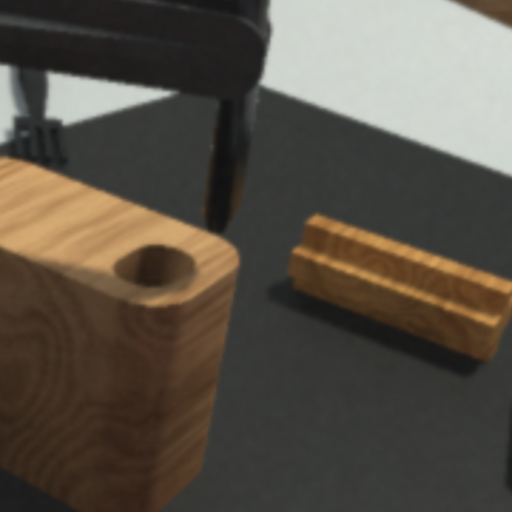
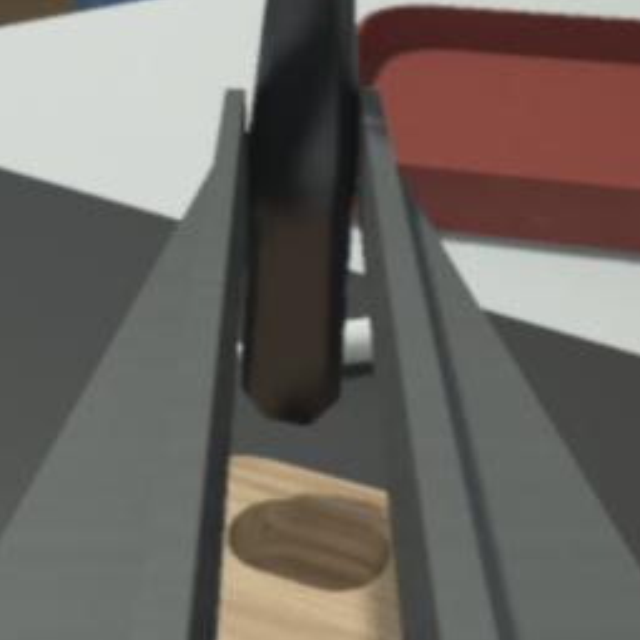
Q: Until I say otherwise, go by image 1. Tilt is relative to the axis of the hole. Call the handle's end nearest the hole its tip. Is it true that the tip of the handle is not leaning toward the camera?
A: Yes
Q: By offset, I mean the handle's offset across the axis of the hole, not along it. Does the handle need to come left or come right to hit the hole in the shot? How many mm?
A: Left, 11 mm
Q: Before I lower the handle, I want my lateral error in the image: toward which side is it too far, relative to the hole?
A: The right.
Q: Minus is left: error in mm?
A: 11 mm
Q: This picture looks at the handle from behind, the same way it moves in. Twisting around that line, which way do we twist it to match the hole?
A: Clockwise.
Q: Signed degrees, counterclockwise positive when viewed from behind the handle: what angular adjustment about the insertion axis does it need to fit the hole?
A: -11
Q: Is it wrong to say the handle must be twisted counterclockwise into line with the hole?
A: Yes
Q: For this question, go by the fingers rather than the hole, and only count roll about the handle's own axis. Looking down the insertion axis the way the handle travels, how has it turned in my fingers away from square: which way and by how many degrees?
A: Clockwise, 12 degrees
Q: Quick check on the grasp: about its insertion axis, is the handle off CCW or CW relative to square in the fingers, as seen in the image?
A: CW
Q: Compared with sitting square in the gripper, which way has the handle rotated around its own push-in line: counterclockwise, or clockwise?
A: It has rotated clockwise, by 12 degrees.
